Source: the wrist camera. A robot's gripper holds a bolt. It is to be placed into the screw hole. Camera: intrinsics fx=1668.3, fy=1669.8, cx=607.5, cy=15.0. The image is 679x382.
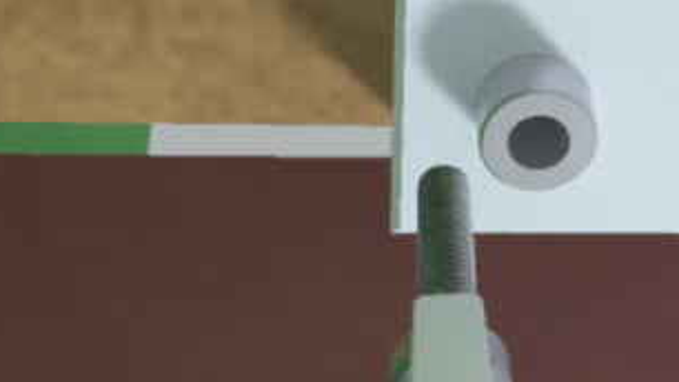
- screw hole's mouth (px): (538, 142)
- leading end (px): (443, 185)
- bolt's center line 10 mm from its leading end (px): (445, 247)
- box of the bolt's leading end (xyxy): [417, 163, 468, 207]
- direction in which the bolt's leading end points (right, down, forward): [-0.11, -0.46, 0.88]
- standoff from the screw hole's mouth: 9.2 mm
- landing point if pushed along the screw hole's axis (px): (441, 134)
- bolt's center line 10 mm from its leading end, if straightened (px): (445, 247)
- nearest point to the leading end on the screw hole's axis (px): (545, 193)
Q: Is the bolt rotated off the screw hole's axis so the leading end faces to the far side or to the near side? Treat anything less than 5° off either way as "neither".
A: neither
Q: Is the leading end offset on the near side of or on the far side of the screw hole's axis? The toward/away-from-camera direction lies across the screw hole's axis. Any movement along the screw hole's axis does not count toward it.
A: near side
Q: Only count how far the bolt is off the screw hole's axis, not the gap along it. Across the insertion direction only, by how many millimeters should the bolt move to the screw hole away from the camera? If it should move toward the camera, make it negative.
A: +2.0 mm
